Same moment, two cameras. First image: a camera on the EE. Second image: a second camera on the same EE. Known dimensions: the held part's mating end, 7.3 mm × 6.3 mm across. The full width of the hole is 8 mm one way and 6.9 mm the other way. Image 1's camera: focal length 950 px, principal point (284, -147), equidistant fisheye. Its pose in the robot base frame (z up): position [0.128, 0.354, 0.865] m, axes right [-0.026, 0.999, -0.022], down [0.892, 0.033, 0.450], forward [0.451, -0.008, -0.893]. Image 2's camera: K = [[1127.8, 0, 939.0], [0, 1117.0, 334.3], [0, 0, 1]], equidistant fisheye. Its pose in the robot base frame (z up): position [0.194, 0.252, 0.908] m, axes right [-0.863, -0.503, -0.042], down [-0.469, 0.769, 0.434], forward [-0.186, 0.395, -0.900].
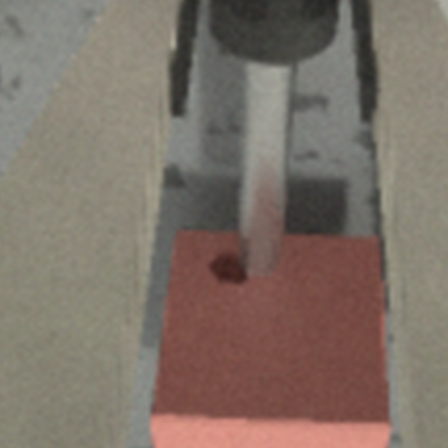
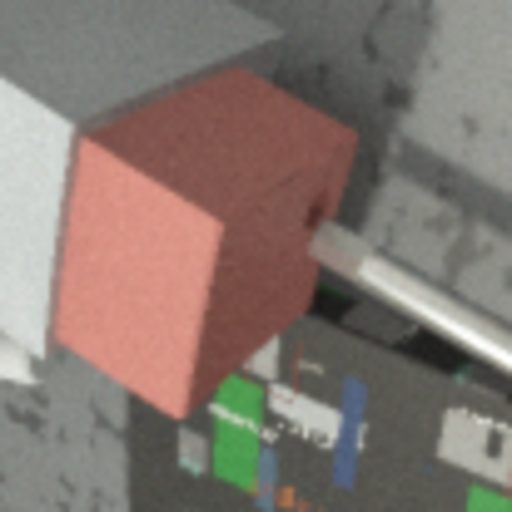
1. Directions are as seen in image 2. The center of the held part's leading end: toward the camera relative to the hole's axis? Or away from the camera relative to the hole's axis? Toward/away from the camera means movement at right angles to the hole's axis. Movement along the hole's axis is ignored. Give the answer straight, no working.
Away

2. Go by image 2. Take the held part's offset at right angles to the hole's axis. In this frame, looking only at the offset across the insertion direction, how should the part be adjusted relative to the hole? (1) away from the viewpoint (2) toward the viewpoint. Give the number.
2

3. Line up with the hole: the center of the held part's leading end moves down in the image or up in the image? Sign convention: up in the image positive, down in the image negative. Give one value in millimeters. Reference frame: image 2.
+4

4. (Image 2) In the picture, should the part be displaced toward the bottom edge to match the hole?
No
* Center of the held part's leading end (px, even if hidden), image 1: (259, 263)
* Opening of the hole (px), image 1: (232, 267)
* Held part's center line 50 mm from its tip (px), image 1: (272, 30)
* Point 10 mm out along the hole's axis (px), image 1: (231, 230)
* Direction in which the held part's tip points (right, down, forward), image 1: [-0.05, 0.89, 0.45]
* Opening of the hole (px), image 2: (318, 208)
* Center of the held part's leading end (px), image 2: (318, 235)
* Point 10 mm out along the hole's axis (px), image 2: (369, 237)
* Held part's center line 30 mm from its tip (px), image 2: (473, 328)
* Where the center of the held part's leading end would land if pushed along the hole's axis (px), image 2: (311, 231)
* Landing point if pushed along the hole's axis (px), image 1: (259, 268)
